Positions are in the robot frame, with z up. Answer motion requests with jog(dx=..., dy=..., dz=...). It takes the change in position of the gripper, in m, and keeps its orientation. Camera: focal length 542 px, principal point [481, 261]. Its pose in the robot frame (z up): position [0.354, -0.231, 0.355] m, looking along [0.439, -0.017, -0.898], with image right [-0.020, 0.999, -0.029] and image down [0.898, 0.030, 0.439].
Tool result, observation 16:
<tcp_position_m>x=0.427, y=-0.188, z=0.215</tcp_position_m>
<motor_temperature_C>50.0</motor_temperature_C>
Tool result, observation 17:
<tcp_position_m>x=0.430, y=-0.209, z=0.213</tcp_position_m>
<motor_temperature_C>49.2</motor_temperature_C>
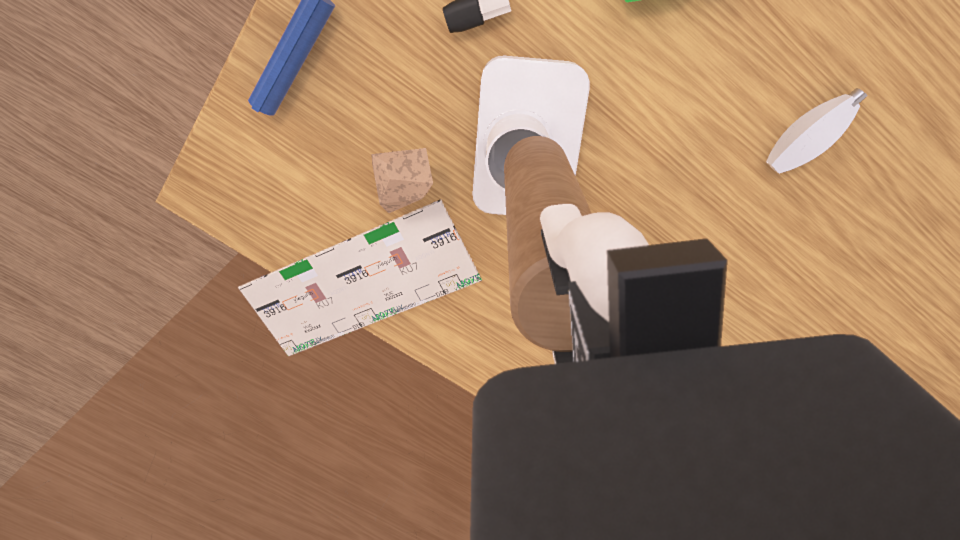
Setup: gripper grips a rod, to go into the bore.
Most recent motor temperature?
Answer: 49.2 C
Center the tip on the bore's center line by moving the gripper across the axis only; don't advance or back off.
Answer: jog(dx=-0.002, dy=-0.008, dz=0.000)
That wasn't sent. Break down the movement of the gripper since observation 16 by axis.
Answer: x=0.003, y=-0.021, z=-0.002
